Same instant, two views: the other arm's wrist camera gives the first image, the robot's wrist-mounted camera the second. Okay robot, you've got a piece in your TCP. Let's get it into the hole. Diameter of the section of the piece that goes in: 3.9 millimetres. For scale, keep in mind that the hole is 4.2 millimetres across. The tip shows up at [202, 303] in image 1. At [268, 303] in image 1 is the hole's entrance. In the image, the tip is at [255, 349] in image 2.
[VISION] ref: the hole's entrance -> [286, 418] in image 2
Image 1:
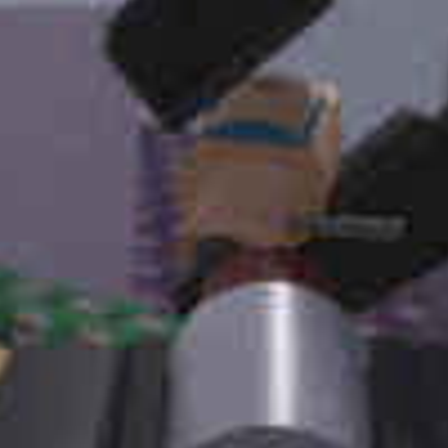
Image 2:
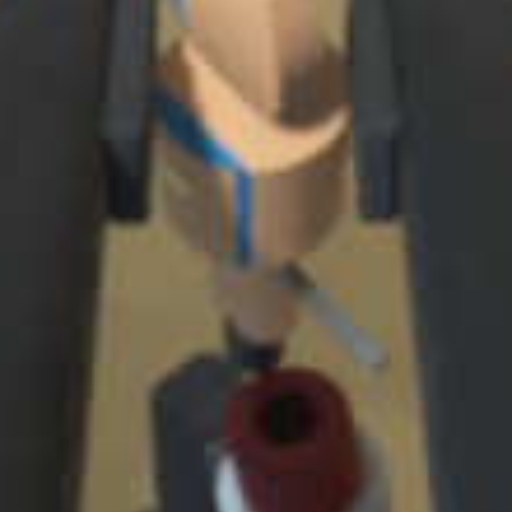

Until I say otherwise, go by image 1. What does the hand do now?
Swing the piece's back end 9° left and 2° towards the camera, pivoting on its tip. Move the piece 4.1 mm right and 1.3 mm towards the camera. Then guide it straight in.
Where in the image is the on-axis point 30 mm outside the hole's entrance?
[268, 110]
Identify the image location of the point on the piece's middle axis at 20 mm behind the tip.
[254, 182]
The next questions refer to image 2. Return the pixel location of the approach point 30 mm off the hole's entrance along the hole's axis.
[213, 111]
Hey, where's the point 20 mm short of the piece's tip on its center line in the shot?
[253, 176]
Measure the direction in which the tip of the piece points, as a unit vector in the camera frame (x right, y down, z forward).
[0.00, 0.60, 0.80]
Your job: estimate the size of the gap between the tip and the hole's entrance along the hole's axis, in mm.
2.1
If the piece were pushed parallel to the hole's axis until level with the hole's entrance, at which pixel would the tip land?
[259, 367]
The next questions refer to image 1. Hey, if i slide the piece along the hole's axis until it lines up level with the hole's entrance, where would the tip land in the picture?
[201, 319]
